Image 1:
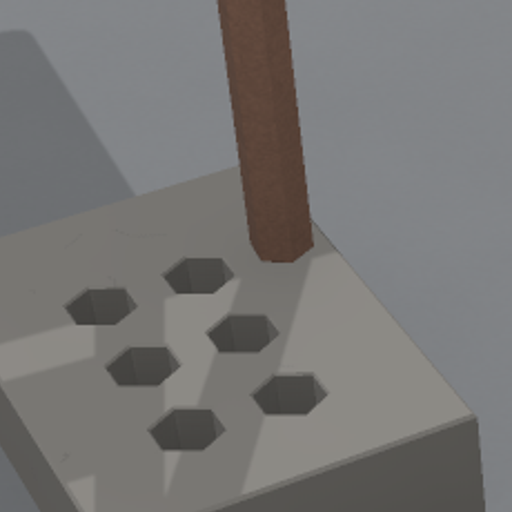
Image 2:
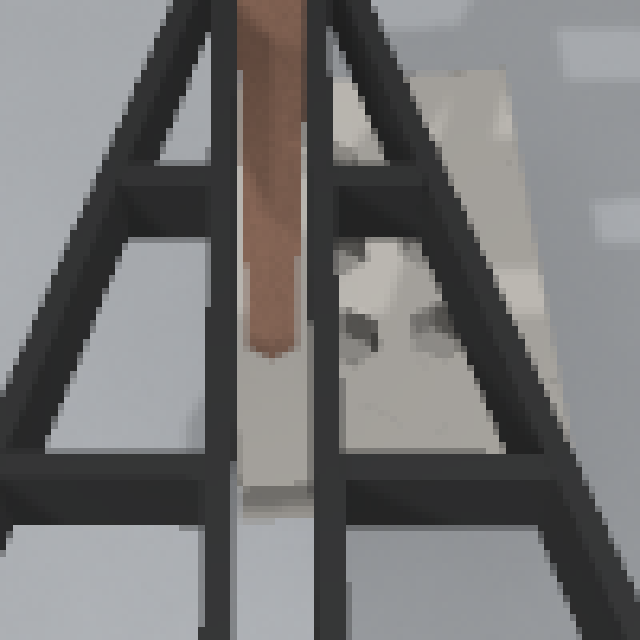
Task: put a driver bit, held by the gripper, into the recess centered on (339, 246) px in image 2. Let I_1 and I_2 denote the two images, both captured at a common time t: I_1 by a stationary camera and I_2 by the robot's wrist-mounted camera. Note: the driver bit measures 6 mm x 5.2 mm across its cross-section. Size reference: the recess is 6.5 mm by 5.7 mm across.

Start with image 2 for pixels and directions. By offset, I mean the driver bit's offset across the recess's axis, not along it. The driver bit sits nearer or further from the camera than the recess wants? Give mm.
Nearer, 11.0 mm.
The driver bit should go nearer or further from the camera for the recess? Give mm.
Further, 11.0 mm.
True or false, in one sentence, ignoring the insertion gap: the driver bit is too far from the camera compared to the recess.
False, it is not too far from the camera.
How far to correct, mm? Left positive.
-6.8 mm
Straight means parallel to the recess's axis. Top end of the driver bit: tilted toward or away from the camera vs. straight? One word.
away
